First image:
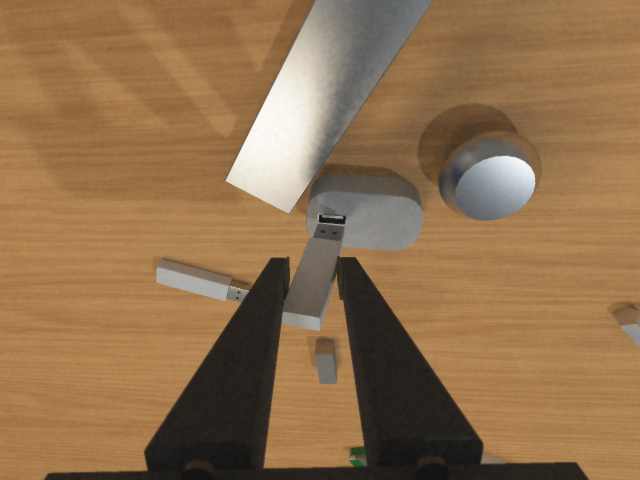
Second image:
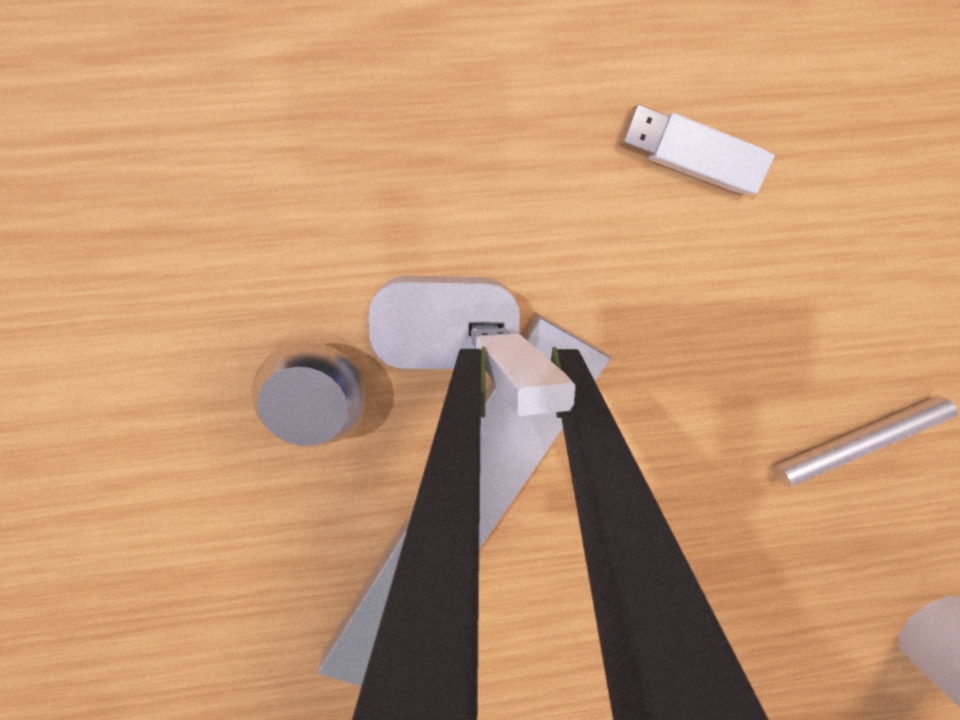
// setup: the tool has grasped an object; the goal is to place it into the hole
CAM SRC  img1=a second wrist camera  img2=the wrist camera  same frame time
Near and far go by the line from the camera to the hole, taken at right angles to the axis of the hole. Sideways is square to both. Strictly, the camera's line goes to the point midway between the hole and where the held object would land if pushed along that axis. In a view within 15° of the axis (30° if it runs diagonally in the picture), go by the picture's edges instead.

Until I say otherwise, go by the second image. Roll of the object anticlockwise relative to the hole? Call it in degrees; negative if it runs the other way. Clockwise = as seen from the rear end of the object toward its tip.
2
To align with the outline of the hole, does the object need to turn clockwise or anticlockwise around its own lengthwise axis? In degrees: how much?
2° clockwise
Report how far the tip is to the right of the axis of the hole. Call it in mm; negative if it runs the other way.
0.0
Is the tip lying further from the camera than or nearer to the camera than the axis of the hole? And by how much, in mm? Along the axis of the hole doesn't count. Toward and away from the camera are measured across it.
0.0 mm
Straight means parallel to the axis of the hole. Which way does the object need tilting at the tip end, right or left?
Right
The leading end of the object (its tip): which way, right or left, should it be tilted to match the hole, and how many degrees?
Right, 7°
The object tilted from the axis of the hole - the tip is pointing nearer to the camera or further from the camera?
nearer
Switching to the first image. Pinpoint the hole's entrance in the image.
[332, 219]
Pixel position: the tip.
[331, 228]
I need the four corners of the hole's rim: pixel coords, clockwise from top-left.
[318, 214], [346, 216], [345, 224], [318, 222]
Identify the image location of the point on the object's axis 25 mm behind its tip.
[318, 266]
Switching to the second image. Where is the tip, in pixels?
[488, 335]
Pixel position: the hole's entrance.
[486, 329]
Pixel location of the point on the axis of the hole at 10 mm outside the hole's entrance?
[489, 337]
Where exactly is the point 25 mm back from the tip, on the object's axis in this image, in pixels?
[510, 359]
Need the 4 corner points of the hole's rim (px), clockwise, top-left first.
[469, 323], [503, 323], [503, 336], [468, 336]
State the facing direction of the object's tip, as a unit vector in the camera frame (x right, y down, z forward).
[-0.23, -0.32, 0.92]
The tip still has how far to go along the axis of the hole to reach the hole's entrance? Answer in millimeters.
7.0 mm
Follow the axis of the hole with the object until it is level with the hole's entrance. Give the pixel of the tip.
[486, 329]
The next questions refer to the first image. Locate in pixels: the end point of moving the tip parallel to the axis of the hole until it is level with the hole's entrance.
[332, 219]
